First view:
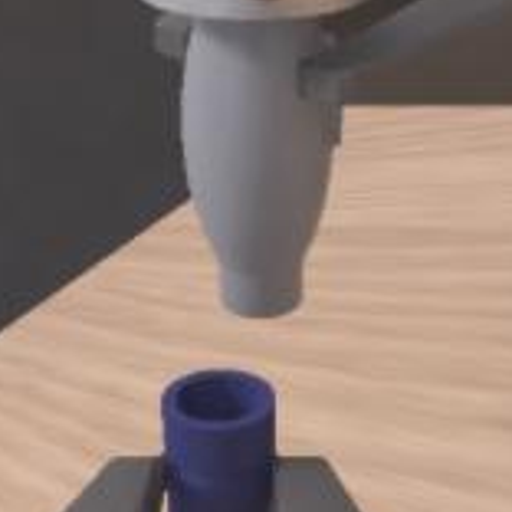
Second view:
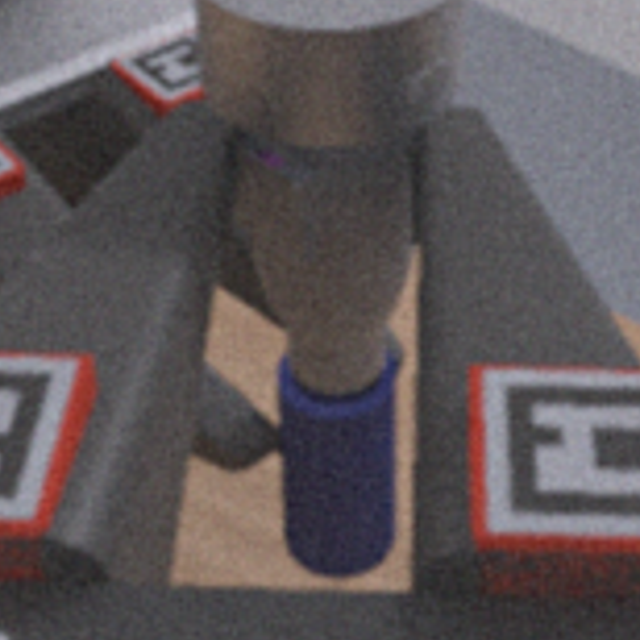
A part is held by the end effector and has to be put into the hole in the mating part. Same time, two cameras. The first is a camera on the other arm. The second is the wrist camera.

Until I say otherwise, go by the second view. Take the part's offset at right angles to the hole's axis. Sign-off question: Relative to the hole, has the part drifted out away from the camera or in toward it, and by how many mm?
In toward the camera, 10 mm
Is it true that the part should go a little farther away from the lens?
Yes
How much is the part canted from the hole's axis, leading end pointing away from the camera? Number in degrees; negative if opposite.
0
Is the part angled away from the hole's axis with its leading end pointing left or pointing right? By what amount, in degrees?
0°
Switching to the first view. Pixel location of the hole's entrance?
(218, 398)
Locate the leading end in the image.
(261, 299)
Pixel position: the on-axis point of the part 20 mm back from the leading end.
(259, 163)
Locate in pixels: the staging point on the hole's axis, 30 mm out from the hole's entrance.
(210, 195)
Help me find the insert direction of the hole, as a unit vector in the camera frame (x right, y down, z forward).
[0.00, 0.85, 0.53]
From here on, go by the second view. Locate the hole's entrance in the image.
(336, 372)
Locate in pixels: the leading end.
(336, 359)
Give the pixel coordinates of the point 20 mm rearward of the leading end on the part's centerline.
(334, 231)
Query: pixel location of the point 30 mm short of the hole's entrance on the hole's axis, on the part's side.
(333, 190)
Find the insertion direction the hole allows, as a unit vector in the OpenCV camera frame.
[-0.01, 0.84, 0.54]
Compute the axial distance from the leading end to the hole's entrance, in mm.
12
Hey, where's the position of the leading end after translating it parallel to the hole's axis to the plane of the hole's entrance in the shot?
(337, 426)
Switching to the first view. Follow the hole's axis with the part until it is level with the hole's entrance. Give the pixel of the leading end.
(262, 370)
